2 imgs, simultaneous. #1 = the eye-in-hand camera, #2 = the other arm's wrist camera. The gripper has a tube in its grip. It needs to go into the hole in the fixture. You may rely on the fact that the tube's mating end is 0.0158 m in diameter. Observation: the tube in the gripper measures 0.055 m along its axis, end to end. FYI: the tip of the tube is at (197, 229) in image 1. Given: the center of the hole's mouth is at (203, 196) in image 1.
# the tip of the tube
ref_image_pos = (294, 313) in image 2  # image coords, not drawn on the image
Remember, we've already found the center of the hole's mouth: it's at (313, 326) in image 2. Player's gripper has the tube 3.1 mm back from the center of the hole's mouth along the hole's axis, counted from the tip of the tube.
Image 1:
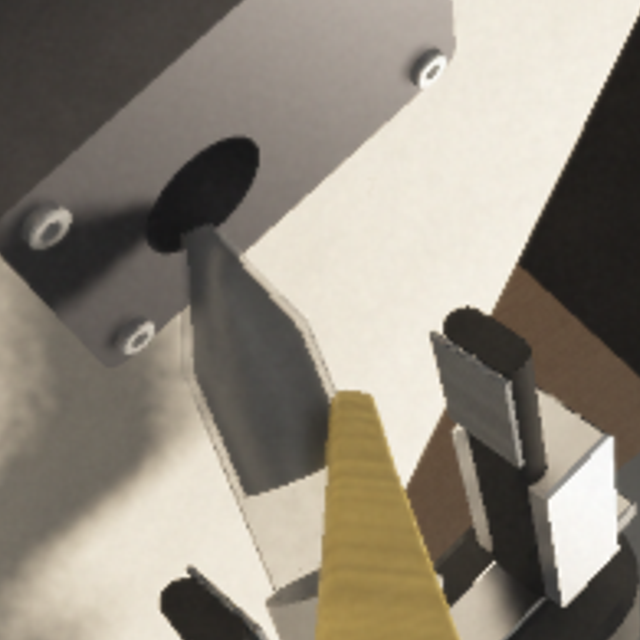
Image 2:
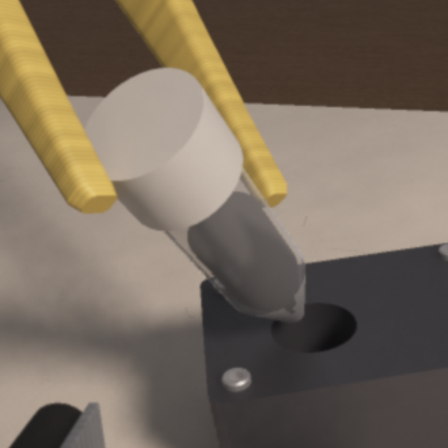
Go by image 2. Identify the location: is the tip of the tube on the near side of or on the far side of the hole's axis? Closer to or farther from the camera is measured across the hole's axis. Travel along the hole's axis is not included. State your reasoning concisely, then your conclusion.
Image 2: leading end at (294, 313), hole at (313, 326)
Image 1: leading end at (197, 229), hole at (203, 196)
Let g be the gap along the axis, d the offset away from image 2's camera, and s the offset to the right in image 2
s ≈ -3.5 mm
In image 2 it looks 2.9 mm out along the axis: 0.82 g + 0.57 d + 0.01 s = 2.9
In image 1 it looks 2.1 mm out along the axis: 0.89 g - 0.44 d + 0.1 s = 2.1
Solving: g = 3.1 mm, d = 0.7 mm
So: Far side
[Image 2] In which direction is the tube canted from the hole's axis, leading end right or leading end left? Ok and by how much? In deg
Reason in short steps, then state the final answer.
Leading end at (294, 313)
50 mm back along its center line: (160, 146)
If it were straight, that would be at (263, 47)
The difference has a component of 106.7 px left
At about 6.76 px/mm, that's 106.7 / 6.76 = 15.8 mm
Its rear end leans asin(15.8 / 50) = 18° that way, so its leading end points right
So: 18° right
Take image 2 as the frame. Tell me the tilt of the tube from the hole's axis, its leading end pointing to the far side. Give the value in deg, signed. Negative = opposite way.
24
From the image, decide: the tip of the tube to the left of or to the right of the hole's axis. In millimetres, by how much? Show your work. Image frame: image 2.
Leading end at (294, 313), hole at (313, 326)
Gap along the axis ≈ 3.1 mm
Pushed straight in, it lands at (296, 326)
Its miss has a component of 17.5 px left
Scale that way ≈ 5.02 px/mm
Offset = 17.5 / 5.02 = 3.5 mm
So: 3.5 mm left
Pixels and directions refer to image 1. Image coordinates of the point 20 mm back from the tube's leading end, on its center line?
(263, 391)
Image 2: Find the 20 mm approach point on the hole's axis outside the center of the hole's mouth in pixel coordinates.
(304, 236)
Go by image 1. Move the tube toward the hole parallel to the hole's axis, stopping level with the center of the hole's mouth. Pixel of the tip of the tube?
(179, 212)
